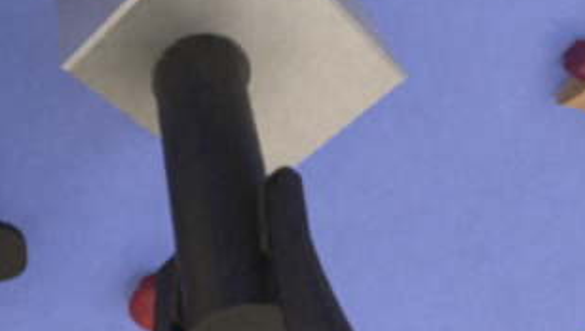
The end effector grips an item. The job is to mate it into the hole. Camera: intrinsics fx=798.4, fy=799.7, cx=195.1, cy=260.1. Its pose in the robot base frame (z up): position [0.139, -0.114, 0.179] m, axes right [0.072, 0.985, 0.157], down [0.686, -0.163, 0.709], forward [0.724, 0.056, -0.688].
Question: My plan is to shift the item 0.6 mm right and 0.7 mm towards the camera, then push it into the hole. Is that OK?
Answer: No. That move goes the wrong way. Swing the item's back end 4.1° right and 8.4° towards the camera, pivoting on its tip. Move the item 0.6 mm right and 0.7 mm away from the camera. Then push it straight in.
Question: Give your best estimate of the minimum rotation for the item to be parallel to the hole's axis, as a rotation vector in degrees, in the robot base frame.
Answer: [-3, -9, 0]
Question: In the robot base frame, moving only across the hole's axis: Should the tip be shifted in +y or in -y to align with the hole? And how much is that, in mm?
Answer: +y, 0.7 mm
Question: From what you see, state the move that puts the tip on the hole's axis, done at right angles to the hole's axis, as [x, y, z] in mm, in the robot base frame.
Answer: [0.6, 0.7, 0.0]
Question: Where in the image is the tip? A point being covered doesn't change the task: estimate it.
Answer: (199, 81)
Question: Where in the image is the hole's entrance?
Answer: (200, 77)
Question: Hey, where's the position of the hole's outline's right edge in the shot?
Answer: (244, 64)
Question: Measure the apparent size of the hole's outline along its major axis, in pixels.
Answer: 91 px
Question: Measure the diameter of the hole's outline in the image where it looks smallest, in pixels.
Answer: 77 px
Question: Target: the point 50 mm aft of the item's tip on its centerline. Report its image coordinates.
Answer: (234, 280)
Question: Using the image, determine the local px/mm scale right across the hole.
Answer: 4.8
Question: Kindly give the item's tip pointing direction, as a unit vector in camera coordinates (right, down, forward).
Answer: [-0.12, -0.81, 0.57]
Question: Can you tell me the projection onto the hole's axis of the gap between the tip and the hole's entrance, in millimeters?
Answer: 2.0 mm
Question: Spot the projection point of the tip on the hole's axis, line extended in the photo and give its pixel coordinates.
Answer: (202, 83)
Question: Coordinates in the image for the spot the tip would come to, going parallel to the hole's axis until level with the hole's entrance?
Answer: (197, 76)
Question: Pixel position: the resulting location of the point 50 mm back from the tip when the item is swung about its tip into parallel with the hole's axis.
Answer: (247, 249)
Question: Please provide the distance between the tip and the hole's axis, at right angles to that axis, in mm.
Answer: 0.9 mm
